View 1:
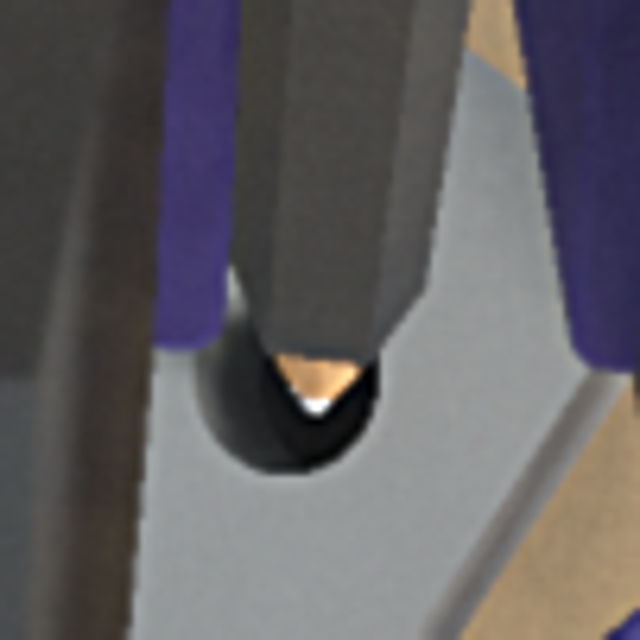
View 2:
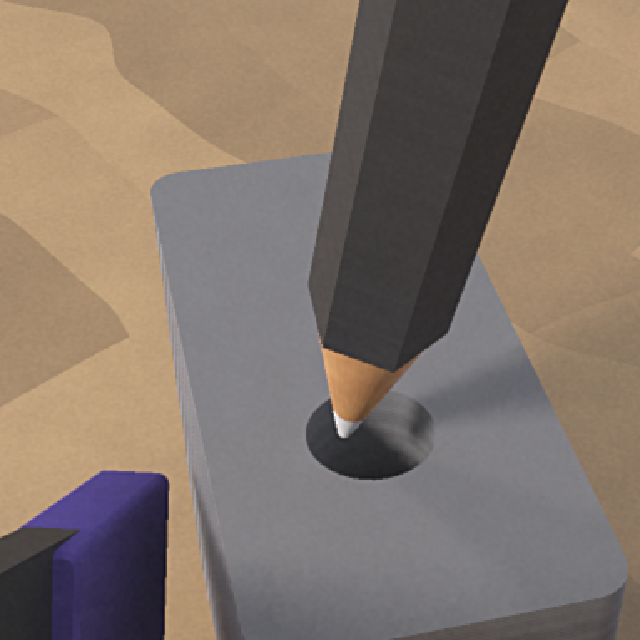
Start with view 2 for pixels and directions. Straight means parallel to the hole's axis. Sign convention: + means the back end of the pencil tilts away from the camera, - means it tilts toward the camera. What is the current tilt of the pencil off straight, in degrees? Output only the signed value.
-18.6

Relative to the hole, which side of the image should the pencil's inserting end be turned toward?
Right

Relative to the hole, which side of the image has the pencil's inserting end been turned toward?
Left

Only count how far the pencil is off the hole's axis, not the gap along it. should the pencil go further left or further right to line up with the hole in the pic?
further right
